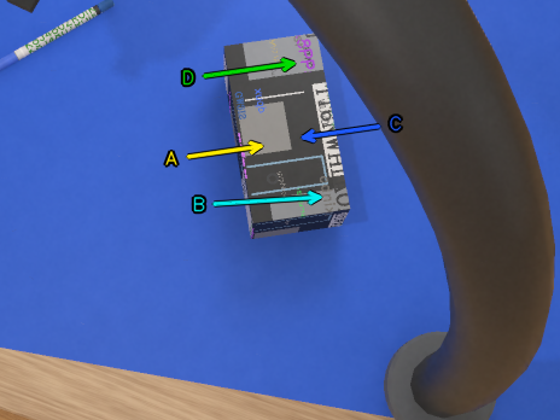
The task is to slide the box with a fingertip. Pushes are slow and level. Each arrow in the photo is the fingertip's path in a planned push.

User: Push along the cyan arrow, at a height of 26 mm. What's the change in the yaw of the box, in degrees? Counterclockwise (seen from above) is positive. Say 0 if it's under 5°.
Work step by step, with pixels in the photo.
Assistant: The push goes from [214, 203] to [319, 197].
In the photo, it goes mostly right.
The center of mass is at [283, 137].
The push's line passes below the center of mass.
Pushing right, below the center of mass, turns it counterclockwise.
Answer: 44
